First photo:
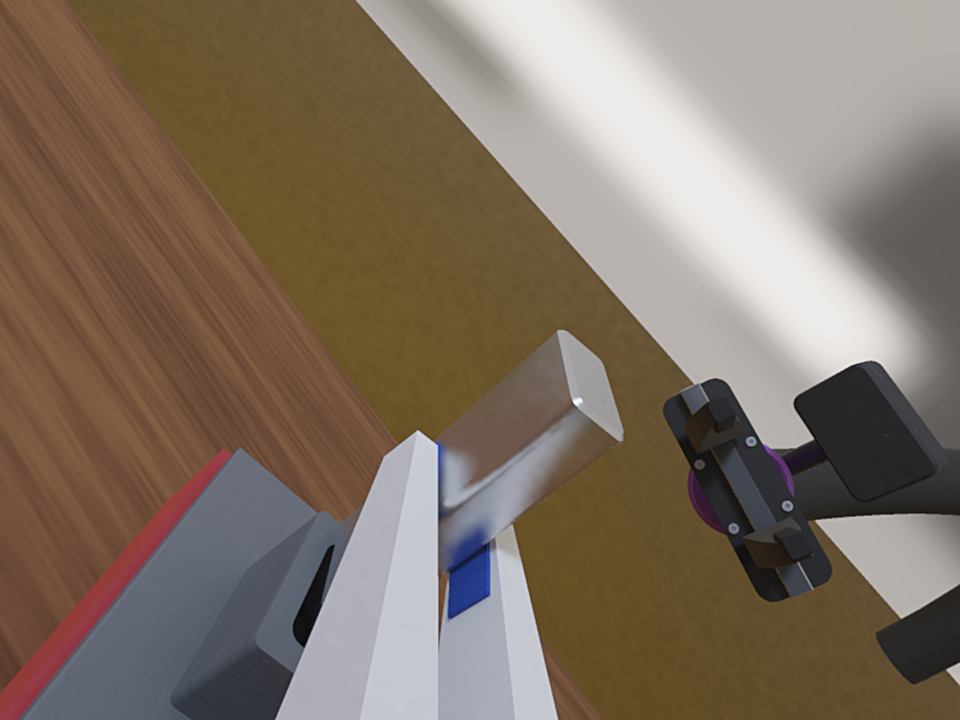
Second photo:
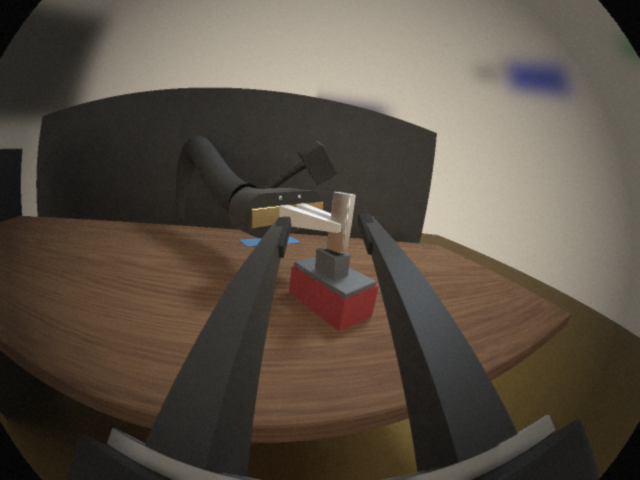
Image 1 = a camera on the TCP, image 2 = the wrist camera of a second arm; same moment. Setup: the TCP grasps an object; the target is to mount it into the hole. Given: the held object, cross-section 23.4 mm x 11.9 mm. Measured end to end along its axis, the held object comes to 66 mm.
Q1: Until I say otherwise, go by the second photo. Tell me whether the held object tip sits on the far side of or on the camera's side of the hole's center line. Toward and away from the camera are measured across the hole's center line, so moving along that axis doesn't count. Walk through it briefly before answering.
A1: The second photo: leading end at (336, 250), hole at (333, 251)
The first photo: leading end at (352, 575), hole at (337, 603)
Let g be the gap along the axis, d the offset away from the second photo's camera, and s the offset to the right in the second photo
s ≈ 4.0 mm
In the second photo it looks 1.5 mm out along the axis: 0.94 g + 0.34 d = 1.5
In the first photo it looks 5.2 mm out along the axis: 0.72 g - 0.66 d + 0.2 s = 5.2
Solving: g = 2.9 mm, d = -3.5 mm
=> camera's side
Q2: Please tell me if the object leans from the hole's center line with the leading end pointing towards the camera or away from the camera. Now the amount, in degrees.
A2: towards, 3 deg
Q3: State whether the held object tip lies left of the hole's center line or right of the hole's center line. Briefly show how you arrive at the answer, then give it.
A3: Leading end at (336, 250), hole at (333, 251)
Gap along the axis ≈ 2.9 mm
Pushed straight in, it lands at (336, 253)
Its miss has a component of 3.5 px right
Scale that way ≈ 0.86 px/mm
Offset = 3.5 / 0.86 = 4.1 mm
=> right
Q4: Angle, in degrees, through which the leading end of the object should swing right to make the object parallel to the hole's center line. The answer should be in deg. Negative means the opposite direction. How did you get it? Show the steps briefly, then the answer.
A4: Leading end at (336, 250)
50 mm back along its center line: (342, 207)
If it were straight, that would be at (340, 207)
The difference has a component of 2.2 px right
At about 0.91 px/mm, that's 2.2 / 0.91 = 2.4 mm
Its rear end leans asin(2.4 / 50) = 3° that way, so its leading end points left
=> 3
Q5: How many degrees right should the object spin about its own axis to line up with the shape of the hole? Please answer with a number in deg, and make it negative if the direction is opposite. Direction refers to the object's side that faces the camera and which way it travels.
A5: -9
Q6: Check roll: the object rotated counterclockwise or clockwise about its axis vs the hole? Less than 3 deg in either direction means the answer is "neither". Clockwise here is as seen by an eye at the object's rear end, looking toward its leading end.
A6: counterclockwise
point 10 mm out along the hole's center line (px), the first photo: (370, 580)
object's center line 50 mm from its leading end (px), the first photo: (523, 435)
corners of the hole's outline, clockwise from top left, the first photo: (331, 538), (378, 577), (343, 678), (287, 634)
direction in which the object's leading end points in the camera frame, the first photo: [-0.68, 0.62, 0.39]
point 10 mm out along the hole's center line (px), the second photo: (333, 243)
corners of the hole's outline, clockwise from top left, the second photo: (321, 249), (330, 247), (344, 254), (336, 256)
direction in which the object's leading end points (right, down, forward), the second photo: [-0.12, 0.96, 0.26]
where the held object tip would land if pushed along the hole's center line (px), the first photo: (343, 582)
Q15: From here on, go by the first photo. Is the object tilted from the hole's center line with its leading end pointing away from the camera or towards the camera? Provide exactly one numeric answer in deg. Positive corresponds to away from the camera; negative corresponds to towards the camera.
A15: 2
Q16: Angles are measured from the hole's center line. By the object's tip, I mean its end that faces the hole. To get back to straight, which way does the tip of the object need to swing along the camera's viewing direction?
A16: Toward the camera
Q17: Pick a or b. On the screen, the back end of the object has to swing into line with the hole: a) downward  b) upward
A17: a
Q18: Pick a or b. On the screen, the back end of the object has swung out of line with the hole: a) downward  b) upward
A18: b
